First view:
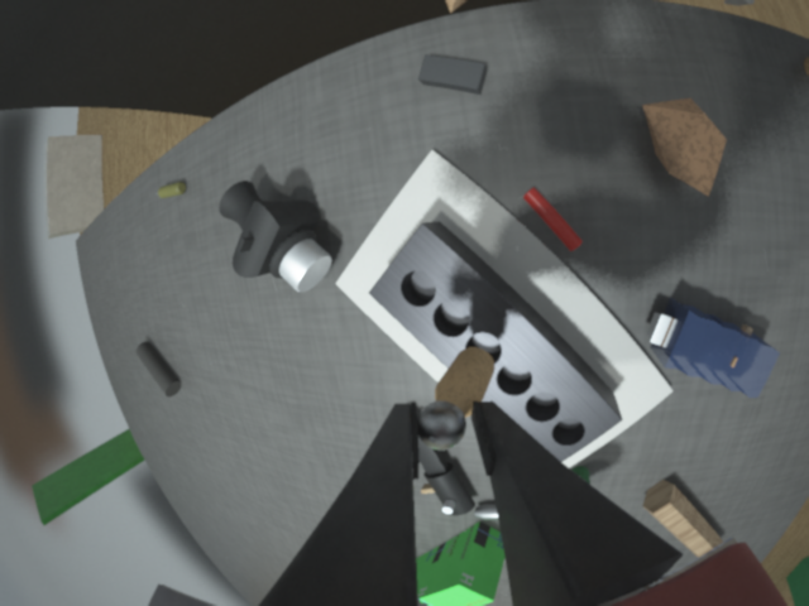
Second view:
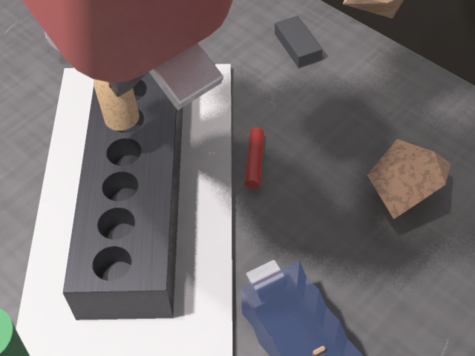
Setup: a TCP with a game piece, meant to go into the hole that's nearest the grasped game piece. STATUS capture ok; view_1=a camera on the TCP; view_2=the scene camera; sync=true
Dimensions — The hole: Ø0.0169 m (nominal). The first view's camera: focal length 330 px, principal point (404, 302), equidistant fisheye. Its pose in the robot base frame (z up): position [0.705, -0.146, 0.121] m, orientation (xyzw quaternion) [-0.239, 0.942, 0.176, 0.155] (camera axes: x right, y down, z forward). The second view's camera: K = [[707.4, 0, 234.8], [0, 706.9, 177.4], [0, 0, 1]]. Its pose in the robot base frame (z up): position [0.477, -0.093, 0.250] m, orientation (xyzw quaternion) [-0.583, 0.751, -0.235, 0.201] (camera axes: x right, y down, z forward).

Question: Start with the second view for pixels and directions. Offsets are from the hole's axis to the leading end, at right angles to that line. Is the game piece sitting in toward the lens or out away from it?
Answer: out

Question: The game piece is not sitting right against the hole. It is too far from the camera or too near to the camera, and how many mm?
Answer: Too far from the camera, by 1 mm.

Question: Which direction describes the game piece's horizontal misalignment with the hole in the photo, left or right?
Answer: Right
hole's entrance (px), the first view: (483, 350)
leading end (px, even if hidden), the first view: (474, 365)
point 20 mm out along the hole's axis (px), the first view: (475, 370)
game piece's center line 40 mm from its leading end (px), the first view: (441, 424)
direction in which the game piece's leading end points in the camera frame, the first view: [0.41, -0.26, 0.87]
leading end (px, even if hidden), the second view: (122, 118)
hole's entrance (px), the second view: (123, 151)
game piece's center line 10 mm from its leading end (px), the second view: (118, 103)
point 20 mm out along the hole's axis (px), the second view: (117, 124)
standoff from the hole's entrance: 22 mm
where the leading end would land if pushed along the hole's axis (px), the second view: (129, 148)
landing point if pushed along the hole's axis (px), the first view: (484, 344)
